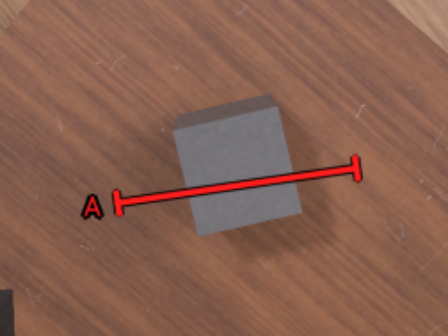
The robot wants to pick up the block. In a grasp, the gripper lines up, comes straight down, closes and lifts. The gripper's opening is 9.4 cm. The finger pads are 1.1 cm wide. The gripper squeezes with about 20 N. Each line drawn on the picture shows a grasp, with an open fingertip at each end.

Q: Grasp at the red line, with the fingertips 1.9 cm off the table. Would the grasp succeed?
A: Yes.
